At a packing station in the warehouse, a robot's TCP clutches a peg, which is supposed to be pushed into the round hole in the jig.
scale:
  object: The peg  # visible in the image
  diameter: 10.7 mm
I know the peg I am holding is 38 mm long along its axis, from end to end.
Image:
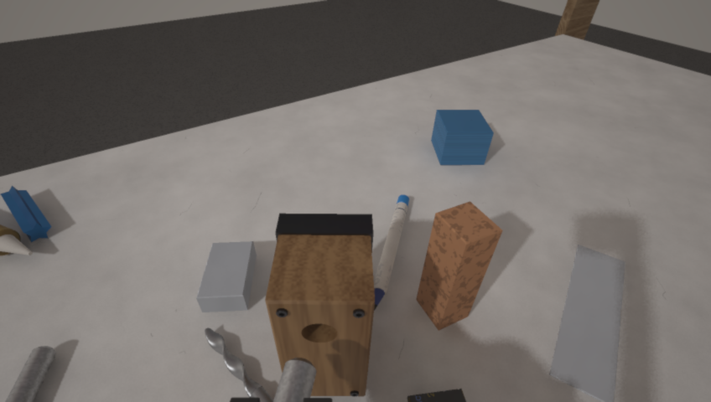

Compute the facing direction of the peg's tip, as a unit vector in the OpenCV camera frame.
[0.18, -0.64, 0.75]
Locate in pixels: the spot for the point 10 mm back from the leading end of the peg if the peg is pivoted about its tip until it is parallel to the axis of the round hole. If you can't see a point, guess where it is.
(299, 394)
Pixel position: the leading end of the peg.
(302, 362)
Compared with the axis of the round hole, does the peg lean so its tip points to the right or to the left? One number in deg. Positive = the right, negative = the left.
10
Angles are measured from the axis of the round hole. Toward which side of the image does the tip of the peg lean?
Right
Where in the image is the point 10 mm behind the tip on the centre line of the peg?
(293, 393)
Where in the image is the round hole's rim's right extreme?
(337, 334)
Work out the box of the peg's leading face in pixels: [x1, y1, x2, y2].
[292, 357, 312, 367]
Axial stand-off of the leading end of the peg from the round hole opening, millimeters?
15.2 mm
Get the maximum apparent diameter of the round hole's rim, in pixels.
36 px
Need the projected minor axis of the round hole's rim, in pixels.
19 px
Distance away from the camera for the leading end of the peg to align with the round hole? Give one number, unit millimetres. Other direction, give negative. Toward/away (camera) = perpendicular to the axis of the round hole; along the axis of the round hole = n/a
7.5
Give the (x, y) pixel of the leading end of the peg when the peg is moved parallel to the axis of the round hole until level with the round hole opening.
(306, 321)
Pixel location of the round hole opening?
(319, 333)
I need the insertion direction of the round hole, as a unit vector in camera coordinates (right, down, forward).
[0.00, -0.65, 0.76]
